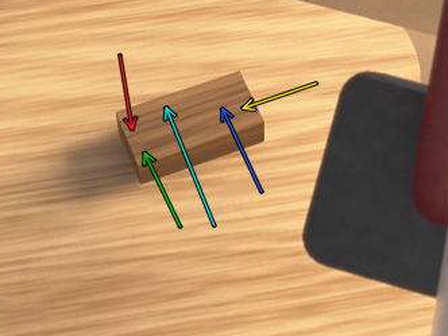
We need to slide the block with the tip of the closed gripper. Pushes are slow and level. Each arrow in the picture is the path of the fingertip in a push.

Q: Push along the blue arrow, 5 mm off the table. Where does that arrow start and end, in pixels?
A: From (261, 191) to (222, 108)

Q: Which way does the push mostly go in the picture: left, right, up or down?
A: up

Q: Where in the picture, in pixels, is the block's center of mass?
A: (190, 126)

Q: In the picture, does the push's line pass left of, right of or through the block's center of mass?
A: Right of it

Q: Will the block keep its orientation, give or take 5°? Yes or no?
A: No
